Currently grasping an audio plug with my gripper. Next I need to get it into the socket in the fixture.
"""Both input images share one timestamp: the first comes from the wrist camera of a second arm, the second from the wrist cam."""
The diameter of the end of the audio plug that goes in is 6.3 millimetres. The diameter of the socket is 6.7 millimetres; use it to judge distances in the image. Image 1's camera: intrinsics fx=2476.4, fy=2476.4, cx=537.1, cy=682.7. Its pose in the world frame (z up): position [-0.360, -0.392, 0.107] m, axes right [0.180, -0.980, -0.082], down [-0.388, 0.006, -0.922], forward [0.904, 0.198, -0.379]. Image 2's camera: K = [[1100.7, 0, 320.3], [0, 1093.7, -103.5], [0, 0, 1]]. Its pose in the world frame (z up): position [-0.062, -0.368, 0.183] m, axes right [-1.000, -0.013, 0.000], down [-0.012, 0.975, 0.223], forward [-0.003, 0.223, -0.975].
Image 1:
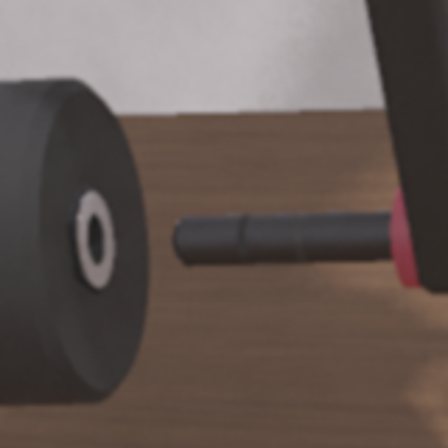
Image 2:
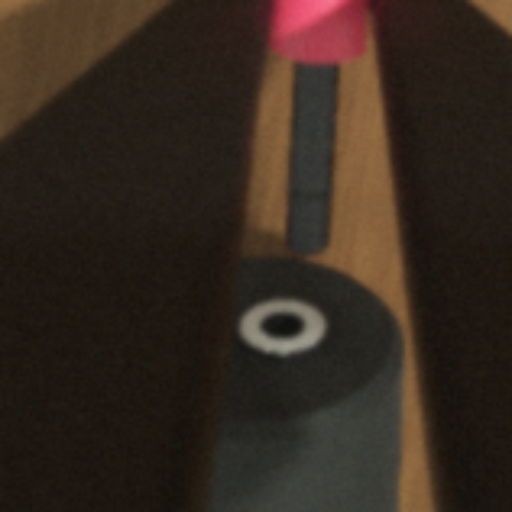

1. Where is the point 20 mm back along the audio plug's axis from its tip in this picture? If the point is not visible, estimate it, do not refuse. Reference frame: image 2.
(314,115)

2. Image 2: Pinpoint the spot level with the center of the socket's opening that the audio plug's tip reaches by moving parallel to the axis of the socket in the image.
(306,325)

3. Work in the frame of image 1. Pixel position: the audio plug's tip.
(178,241)

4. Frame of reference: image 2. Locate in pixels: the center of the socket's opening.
(282,325)

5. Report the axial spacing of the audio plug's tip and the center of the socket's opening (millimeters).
12.4 mm

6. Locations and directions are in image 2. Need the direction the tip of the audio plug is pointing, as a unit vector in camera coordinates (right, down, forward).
[-0.05, 0.98, 0.21]

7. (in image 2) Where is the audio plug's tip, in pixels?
(307,247)

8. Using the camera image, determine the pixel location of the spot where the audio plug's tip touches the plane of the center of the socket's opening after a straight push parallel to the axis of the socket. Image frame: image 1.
(86,245)

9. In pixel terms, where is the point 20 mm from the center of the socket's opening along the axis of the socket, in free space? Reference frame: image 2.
(283,198)

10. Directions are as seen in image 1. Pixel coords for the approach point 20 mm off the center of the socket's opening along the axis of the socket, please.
(243,233)

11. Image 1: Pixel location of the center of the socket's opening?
(95,239)

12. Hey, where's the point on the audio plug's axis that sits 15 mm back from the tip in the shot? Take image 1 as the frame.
(291,238)

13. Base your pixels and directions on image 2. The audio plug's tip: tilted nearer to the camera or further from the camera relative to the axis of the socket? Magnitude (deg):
0°

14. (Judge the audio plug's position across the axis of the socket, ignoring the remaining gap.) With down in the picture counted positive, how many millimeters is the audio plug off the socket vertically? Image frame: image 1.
0.7 mm

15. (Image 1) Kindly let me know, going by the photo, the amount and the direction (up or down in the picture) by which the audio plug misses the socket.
Down, 0.7 mm

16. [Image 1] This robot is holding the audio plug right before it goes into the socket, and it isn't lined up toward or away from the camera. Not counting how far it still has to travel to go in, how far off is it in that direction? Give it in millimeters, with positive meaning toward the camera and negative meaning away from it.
+3.2 mm
